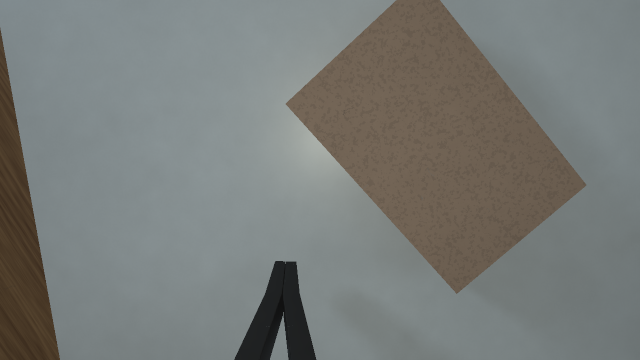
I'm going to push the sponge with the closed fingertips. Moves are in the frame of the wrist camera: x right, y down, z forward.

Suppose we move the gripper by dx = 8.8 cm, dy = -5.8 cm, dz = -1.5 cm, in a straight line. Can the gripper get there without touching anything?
No.

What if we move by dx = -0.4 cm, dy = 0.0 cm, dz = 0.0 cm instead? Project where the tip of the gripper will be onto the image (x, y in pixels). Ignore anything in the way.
(276, 272)

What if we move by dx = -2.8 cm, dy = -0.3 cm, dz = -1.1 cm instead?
(212, 271)

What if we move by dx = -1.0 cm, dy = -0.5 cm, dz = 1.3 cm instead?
(267, 255)

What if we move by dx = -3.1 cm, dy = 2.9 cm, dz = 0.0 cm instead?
(214, 340)
